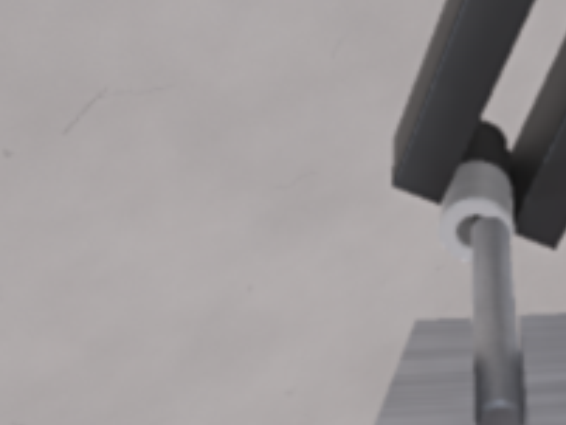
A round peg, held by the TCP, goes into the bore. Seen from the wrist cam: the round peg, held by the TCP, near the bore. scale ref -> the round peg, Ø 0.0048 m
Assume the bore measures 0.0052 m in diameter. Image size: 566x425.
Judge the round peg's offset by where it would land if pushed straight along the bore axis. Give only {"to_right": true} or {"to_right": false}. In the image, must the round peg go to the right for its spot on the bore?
{"to_right": false}
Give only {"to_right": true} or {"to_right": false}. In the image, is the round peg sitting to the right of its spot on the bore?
{"to_right": true}
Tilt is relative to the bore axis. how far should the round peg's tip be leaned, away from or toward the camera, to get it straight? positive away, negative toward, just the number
-2°
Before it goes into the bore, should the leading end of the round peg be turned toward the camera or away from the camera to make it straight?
toward
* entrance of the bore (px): [475, 232]
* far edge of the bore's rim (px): [476, 249]
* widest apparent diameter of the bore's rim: 39 px
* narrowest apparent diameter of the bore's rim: 33 px
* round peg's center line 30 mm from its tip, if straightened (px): [493, 398]
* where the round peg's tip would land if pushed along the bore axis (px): [489, 208]
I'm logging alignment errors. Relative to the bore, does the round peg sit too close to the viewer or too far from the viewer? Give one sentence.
It sits too close to the viewer.
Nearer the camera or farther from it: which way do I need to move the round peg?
Farther from it.
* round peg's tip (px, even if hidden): [490, 231]
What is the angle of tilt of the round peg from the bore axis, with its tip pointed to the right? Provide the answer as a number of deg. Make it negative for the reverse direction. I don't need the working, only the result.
-1
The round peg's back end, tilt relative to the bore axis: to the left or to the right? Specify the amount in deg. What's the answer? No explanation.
right, 1°
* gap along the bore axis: 5 mm
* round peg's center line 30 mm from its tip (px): [498, 390]
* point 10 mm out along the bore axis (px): [475, 278]
